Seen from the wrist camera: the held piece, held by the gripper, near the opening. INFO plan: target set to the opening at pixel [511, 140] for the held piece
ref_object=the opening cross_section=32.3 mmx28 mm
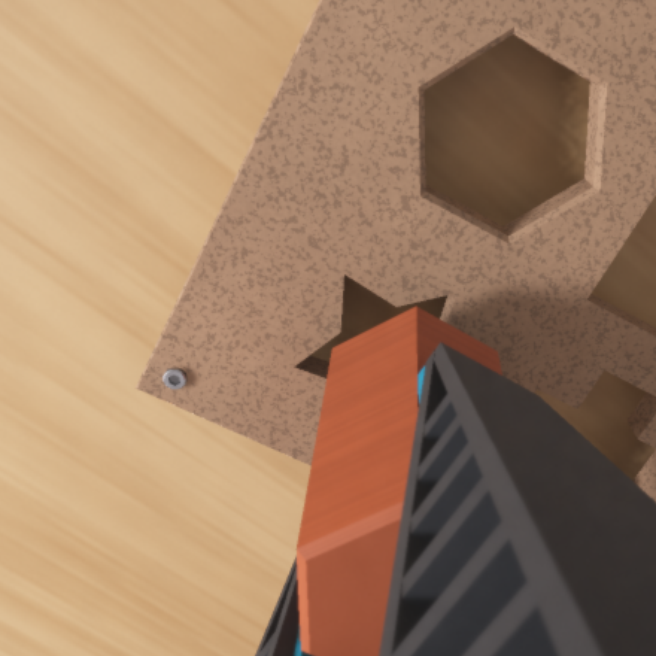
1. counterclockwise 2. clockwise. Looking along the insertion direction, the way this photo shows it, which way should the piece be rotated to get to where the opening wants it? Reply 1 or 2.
1
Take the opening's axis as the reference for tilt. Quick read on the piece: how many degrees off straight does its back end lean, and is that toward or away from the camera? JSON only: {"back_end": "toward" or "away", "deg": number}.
{"back_end": "away", "deg": 3}
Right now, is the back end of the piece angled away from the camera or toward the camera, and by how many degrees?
Away from the camera, 3 degrees
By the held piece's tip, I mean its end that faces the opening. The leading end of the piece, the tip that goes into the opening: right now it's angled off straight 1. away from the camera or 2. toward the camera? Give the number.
2
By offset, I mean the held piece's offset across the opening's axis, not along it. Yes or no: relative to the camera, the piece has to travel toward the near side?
Yes
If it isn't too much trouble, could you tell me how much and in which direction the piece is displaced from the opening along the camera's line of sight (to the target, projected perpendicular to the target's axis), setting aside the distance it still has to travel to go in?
34.3 mm away from the camera
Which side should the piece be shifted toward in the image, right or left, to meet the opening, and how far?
Right, 27.6 mm
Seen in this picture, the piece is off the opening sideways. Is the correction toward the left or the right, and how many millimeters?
Toward the right, 27.6 mm
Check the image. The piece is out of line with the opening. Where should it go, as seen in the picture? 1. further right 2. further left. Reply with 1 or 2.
1
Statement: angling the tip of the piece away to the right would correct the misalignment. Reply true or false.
false
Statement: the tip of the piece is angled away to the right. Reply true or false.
true
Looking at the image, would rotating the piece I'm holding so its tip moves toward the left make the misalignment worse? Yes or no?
No
